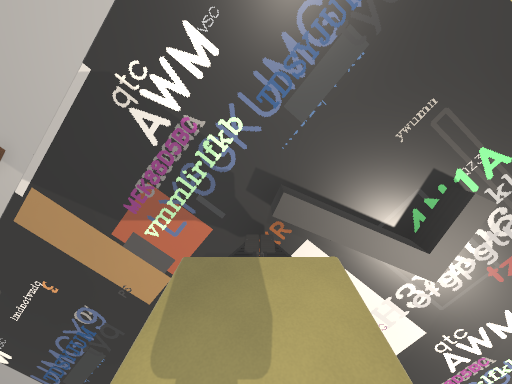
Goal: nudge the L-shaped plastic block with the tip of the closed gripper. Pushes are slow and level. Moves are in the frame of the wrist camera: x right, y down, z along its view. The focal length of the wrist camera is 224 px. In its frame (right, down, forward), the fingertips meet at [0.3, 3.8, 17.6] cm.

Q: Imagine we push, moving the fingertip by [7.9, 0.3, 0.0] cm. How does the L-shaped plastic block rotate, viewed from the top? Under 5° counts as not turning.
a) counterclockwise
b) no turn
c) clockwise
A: b

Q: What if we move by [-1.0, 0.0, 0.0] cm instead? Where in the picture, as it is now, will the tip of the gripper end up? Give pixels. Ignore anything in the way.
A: [247, 240]
